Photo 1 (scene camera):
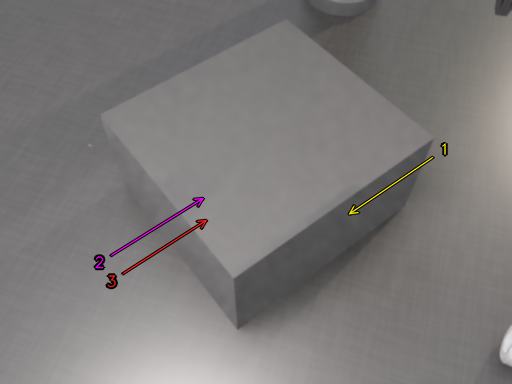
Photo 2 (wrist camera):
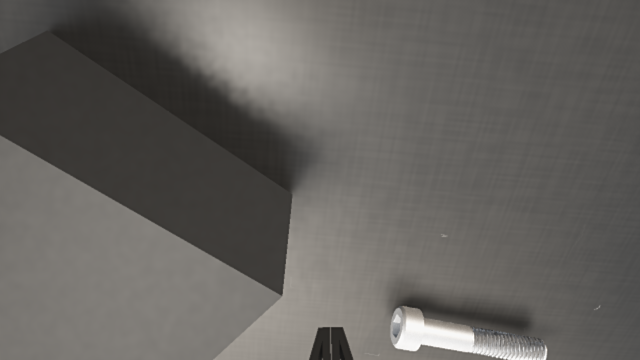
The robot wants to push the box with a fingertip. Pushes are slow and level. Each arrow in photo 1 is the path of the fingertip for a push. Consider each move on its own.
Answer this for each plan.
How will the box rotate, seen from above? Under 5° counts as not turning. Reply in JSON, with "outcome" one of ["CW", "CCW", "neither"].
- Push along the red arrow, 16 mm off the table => {"outcome": "neither"}
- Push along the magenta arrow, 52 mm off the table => {"outcome": "neither"}
